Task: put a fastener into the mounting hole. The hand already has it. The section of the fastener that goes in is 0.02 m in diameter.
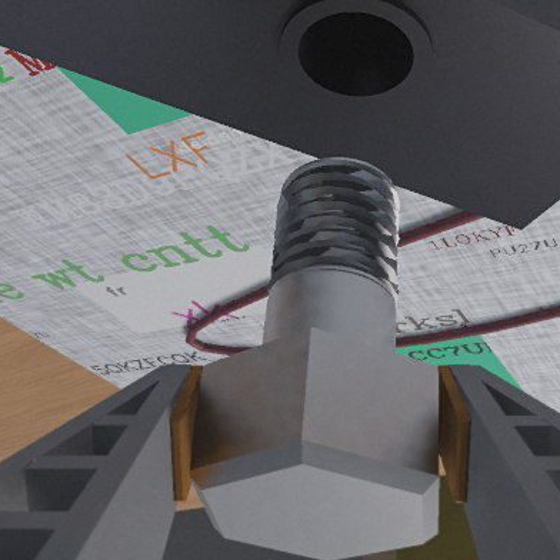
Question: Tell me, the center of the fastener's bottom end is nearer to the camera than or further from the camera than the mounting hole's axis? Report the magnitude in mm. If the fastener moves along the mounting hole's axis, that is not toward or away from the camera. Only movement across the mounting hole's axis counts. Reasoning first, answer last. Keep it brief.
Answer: Tip at [339, 197], mounting hole at [355, 56]
Gap along the axis ≈ 30.5 mm
Pushed straight in, it lands at [355, 56]
Its miss has a component of 0.4 px nearer to the camera
Scale that way ≈ 4.05 px/mm
Offset = 0.4 / 4.05 = 0.1 mm
So: nearer, 0.1 mm
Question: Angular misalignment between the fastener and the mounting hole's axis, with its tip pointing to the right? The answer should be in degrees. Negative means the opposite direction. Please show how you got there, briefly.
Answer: Tip at [339, 197]
50 mm back along its center line: [319, 476]
If it were straight, that would be at [305, 493]
The difference has a component of 12.1 px to the right
At about 7.34 px/mm, that's 12.1 / 7.34 = 1.6 mm
Its back end leans asin(1.6 / 50) = 2° that way, so its tip points to the left
So: -2
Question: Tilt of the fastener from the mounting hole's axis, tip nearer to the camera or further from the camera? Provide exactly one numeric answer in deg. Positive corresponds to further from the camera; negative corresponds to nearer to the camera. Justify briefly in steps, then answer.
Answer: If it were straight, the fastener would be seen about 55° from end-on
It's seen about 47° from end-on
Its back end leans 55 - 47 = 8° nearer to the camera, so its tip points further from the camera
So: +8
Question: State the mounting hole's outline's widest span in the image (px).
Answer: 116 px
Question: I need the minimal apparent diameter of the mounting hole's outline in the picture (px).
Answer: 84 px
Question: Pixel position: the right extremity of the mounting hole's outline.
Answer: [413, 62]
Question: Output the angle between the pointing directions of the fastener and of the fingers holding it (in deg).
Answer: 40 deg
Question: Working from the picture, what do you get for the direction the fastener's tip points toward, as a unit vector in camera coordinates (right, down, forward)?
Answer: [0.08, -0.83, 0.55]
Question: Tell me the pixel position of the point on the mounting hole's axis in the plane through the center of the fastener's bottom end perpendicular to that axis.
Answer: [339, 197]
